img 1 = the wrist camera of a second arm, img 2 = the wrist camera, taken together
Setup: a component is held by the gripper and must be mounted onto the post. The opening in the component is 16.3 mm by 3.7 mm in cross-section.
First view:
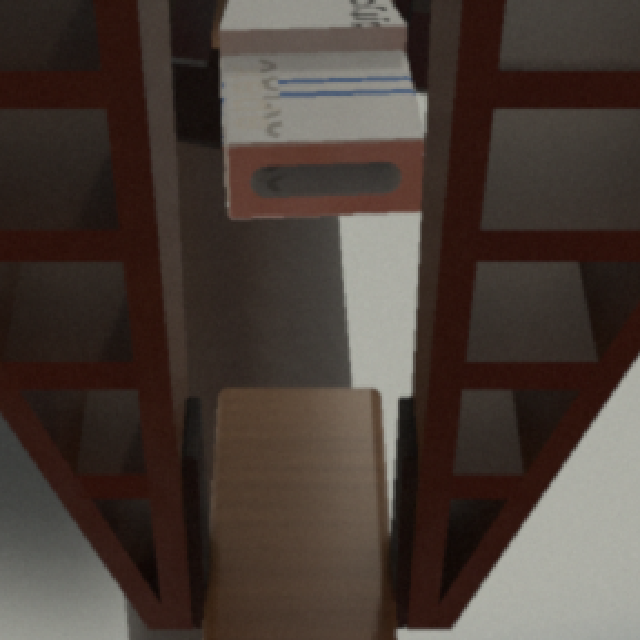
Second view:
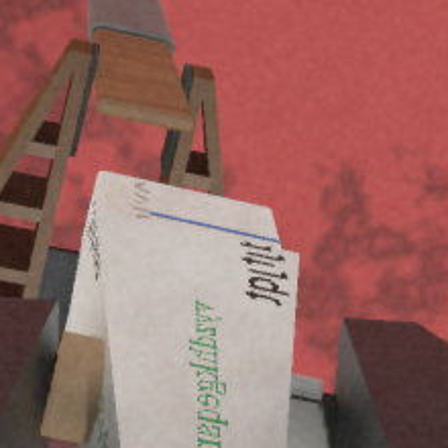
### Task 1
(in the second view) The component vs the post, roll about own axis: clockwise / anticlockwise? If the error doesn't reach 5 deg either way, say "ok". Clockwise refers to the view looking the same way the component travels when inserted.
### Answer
ok
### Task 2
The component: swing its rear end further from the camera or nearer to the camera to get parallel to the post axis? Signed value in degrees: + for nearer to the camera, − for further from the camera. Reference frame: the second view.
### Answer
-1
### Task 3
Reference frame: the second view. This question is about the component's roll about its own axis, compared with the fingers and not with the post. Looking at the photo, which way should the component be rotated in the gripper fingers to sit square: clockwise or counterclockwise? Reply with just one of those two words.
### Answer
counterclockwise
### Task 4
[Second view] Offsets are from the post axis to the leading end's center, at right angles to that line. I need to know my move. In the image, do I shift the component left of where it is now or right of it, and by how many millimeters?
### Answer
Left of it, 1.5 mm
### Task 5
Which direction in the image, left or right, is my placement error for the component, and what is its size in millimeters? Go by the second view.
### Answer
Right, 1.5 mm
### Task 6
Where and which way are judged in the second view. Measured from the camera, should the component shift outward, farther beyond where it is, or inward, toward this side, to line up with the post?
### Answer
Inward
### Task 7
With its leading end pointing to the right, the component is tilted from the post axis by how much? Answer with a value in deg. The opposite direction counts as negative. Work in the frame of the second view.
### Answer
3
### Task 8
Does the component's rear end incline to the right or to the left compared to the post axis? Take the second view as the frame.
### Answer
left
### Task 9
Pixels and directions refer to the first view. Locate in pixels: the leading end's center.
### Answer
(326, 180)
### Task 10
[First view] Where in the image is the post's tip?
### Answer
(300, 394)
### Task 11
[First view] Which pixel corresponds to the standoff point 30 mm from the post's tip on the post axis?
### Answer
(300, 232)
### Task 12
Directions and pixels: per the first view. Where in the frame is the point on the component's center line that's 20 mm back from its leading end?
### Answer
(314, 96)
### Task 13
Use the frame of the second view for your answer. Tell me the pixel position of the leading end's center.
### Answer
(177, 222)
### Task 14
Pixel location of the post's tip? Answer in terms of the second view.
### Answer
(145, 116)
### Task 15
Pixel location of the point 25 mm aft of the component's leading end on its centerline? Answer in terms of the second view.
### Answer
(181, 310)
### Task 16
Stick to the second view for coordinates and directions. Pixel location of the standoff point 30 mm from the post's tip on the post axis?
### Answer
(156, 180)
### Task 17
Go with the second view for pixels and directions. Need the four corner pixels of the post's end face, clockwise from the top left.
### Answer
(102, 103), (190, 121), (188, 129), (100, 111)
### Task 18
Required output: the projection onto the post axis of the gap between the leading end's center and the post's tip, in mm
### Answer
36.6
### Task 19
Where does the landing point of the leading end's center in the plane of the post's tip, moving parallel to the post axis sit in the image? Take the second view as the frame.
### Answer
(159, 136)
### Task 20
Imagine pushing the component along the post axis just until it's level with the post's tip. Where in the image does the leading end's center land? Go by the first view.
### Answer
(330, 371)
